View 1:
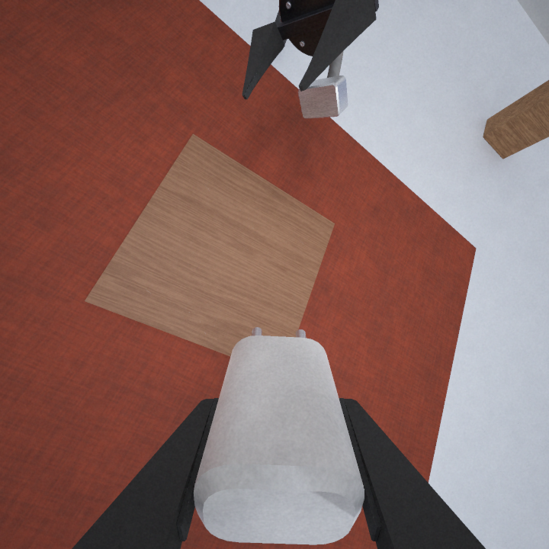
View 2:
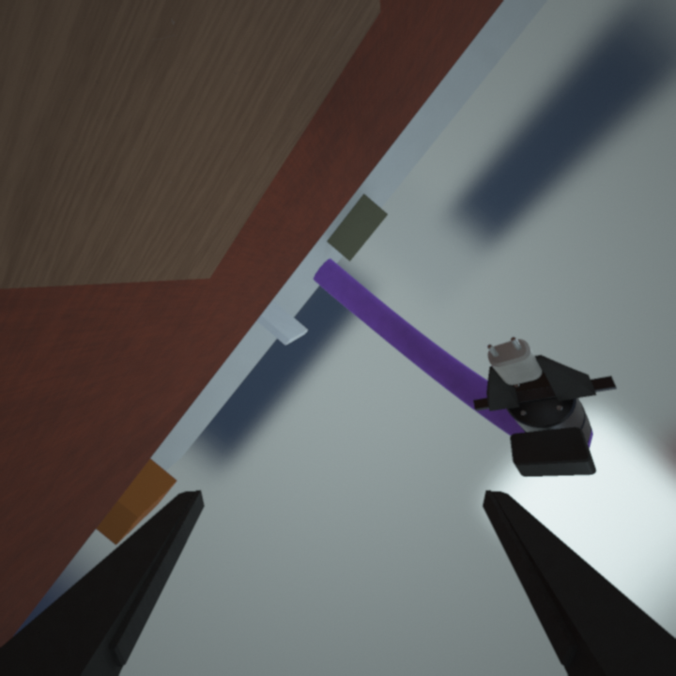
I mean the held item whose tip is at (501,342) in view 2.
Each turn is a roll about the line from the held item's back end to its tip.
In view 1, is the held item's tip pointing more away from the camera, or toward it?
Away
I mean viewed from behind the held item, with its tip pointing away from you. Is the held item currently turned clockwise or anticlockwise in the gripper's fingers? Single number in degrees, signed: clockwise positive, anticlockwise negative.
3
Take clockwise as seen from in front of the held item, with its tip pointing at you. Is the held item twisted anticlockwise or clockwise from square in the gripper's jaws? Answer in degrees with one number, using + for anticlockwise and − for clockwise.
3
